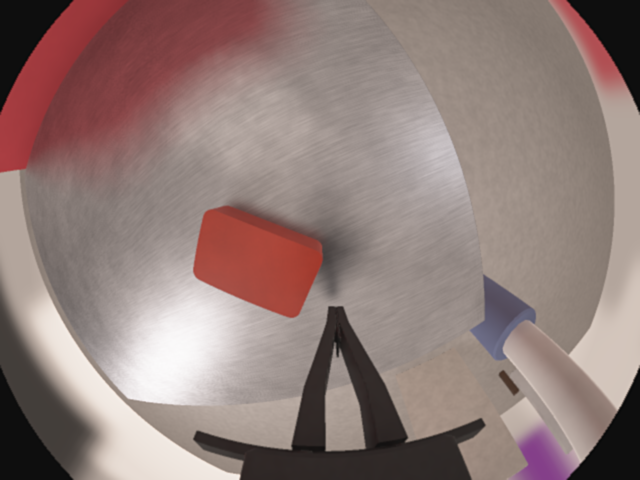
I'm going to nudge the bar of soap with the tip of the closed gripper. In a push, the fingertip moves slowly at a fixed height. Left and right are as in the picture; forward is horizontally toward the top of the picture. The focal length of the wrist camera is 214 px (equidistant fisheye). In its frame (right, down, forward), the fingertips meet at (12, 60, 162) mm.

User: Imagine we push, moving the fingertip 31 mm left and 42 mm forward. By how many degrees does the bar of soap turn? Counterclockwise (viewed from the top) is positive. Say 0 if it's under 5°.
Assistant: 18

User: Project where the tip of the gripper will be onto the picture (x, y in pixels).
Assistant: (293, 267)
